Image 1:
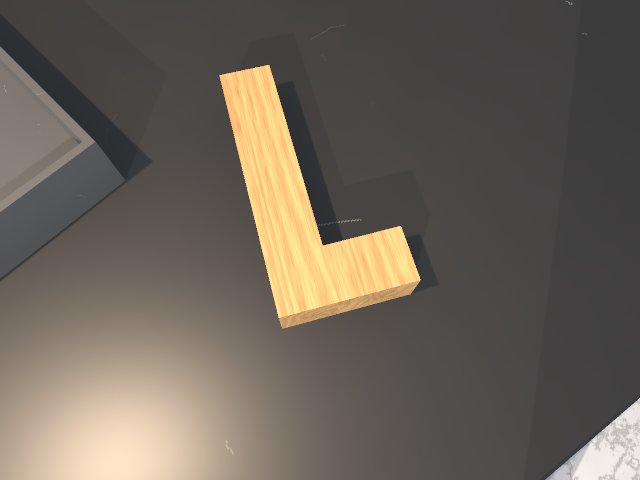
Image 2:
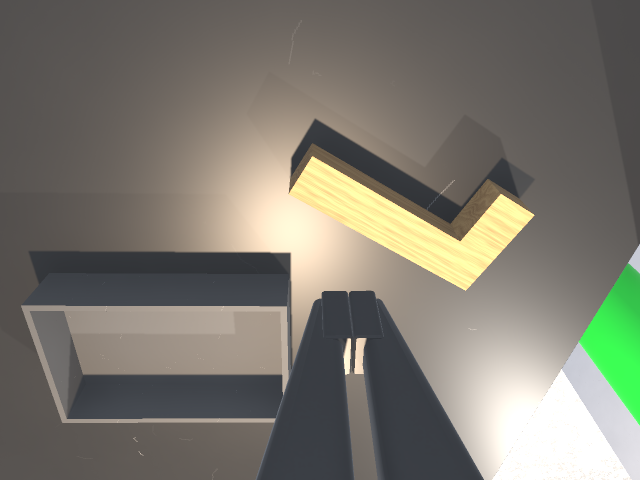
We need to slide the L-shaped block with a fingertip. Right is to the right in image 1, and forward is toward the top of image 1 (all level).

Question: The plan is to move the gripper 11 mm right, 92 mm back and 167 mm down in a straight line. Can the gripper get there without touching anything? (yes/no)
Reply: no
